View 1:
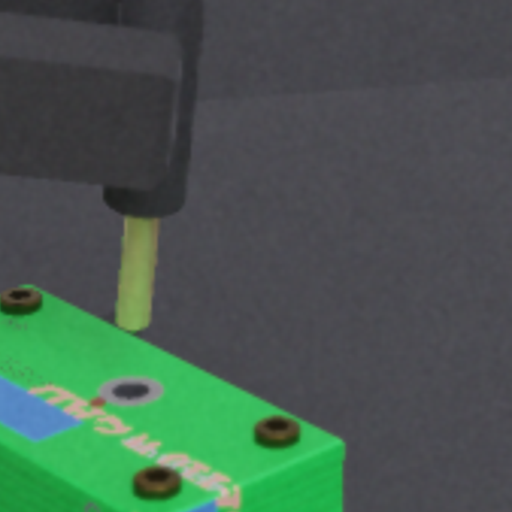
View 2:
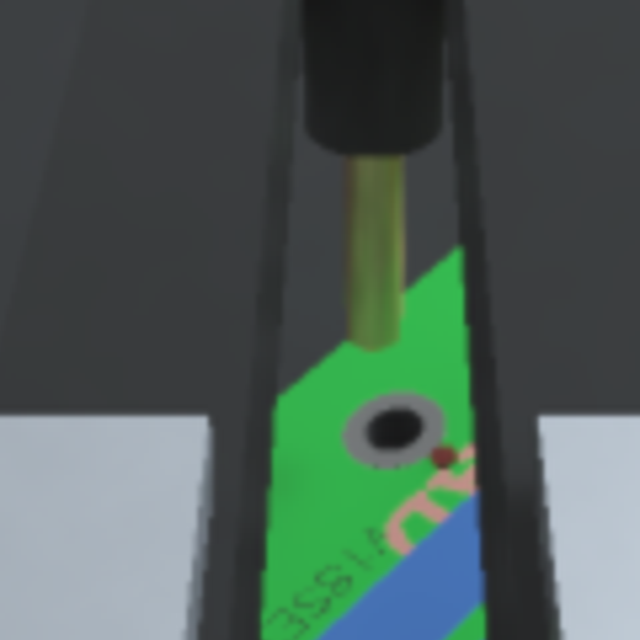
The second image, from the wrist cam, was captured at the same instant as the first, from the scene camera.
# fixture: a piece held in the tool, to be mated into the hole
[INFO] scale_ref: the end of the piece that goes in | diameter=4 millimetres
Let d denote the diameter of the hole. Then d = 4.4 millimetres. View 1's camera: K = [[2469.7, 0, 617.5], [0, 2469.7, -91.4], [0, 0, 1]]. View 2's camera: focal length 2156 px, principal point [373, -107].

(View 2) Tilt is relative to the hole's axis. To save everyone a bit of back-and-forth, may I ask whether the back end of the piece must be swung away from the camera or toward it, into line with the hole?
Toward
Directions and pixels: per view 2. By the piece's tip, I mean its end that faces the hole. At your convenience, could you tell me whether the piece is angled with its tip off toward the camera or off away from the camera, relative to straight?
Toward
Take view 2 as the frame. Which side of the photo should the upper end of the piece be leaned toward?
The left.
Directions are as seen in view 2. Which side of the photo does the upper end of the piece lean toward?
The right.
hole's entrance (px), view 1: [130, 391]
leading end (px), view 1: [132, 324]
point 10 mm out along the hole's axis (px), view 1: [130, 314]
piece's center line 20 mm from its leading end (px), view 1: [145, 182]
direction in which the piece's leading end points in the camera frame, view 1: [-0.16, 0.90, 0.41]
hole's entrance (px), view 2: [394, 429]
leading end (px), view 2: [373, 339]
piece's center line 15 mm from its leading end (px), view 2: [373, 159]
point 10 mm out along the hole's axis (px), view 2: [371, 327]
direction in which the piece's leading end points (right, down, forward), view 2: [0.00, 0.91, 0.41]
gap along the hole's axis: 9 mm
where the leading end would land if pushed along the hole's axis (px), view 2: [393, 428]
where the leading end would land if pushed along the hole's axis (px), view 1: [132, 390]
